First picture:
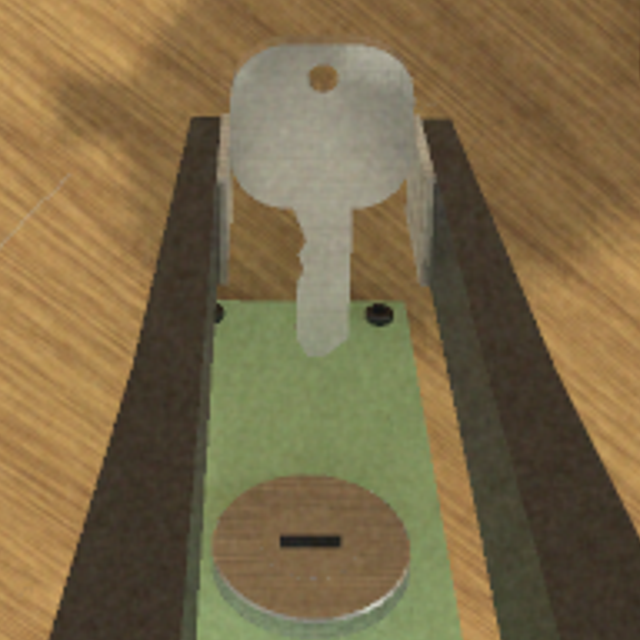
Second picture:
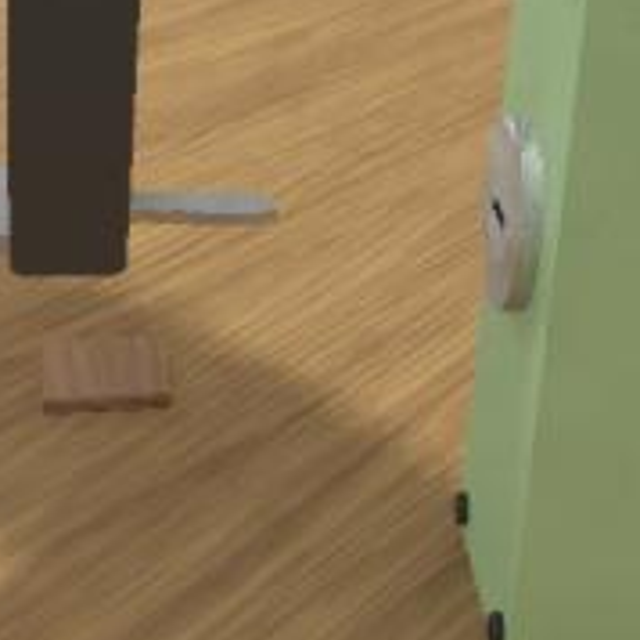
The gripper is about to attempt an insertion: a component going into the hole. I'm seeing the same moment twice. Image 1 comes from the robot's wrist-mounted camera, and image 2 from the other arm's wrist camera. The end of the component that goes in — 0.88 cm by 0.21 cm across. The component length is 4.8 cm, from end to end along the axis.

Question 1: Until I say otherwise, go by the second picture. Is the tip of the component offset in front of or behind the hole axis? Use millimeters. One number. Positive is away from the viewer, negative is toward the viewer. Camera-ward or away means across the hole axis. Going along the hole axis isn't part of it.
0.1

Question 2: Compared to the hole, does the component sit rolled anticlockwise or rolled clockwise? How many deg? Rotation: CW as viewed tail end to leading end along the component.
0°

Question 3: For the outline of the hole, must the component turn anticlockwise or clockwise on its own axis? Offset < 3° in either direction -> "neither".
neither
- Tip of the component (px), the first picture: (315, 351)
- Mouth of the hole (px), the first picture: (311, 541)
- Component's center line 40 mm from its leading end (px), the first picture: (322, 93)
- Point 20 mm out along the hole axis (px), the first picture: (313, 431)
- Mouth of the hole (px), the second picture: (499, 213)
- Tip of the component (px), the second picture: (276, 211)
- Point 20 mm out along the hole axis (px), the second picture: (368, 211)
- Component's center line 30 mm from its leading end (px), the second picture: (62, 209)
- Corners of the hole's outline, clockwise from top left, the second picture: (494, 193), (505, 217), (504, 233), (493, 208)
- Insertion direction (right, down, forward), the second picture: [0.96, 0.03, 0.28]
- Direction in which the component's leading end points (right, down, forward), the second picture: [0.96, 0.03, 0.28]
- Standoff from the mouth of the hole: 33.7 mm
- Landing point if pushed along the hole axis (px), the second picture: (499, 213)
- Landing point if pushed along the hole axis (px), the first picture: (310, 540)
